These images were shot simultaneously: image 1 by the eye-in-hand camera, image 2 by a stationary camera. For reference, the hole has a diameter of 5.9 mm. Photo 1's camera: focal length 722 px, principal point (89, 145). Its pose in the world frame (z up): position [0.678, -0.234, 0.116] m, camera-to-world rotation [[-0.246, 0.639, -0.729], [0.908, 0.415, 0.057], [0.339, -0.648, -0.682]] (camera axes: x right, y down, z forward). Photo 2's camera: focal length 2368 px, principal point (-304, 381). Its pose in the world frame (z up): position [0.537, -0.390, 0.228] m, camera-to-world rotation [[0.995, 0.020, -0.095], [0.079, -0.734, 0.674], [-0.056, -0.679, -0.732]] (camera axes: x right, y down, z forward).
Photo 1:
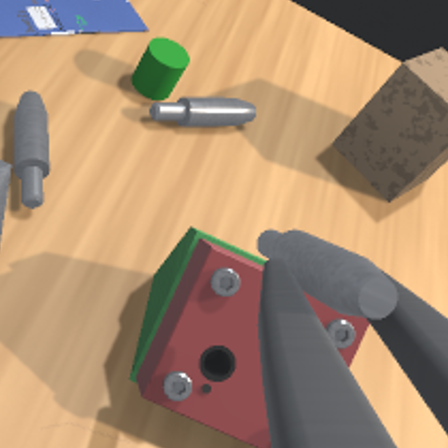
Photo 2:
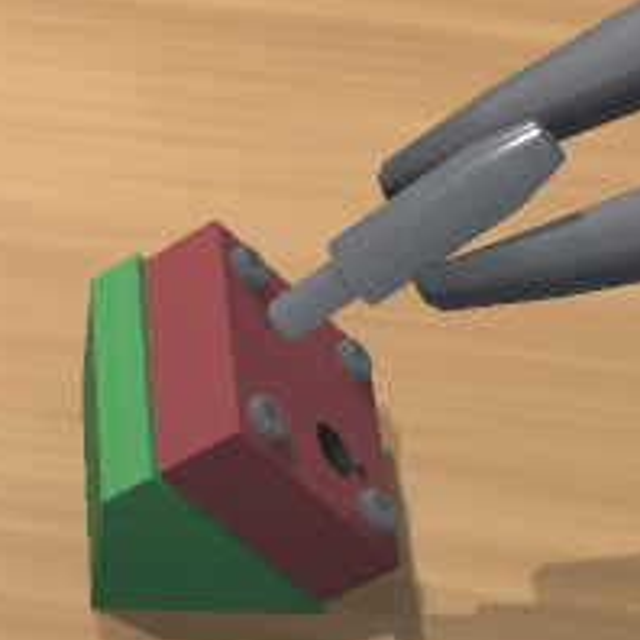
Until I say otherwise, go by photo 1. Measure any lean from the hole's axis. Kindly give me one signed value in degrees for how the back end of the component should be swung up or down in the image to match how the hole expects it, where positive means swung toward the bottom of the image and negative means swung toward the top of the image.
-2.8°
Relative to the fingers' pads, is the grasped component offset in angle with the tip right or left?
Left
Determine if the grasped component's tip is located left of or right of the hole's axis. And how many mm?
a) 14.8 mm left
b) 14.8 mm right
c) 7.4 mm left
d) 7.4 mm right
d
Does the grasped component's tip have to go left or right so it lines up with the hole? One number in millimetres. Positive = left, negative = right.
7.4
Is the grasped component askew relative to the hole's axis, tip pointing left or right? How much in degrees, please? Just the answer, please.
6.9° left
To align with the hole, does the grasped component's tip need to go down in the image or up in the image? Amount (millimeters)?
27.2 mm down
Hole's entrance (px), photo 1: (217, 363)
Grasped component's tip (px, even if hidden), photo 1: (268, 242)
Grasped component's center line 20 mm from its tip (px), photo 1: (317, 267)
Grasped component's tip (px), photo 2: (277, 324)
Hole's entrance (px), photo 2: (333, 449)
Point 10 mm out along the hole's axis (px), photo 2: (400, 415)
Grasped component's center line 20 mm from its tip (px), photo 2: (416, 229)
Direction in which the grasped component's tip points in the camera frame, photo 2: [-0.69, 0.54, 0.48]
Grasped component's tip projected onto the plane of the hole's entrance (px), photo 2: (204, 365)
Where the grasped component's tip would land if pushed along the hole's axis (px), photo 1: (253, 234)
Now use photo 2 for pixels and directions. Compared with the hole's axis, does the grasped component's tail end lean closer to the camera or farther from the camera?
Farther
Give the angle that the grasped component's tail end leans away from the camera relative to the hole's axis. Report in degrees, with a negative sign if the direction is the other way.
5.2
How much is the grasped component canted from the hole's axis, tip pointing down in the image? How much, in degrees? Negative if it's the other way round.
5.4
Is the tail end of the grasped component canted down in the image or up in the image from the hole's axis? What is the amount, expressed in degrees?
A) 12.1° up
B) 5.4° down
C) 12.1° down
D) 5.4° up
D
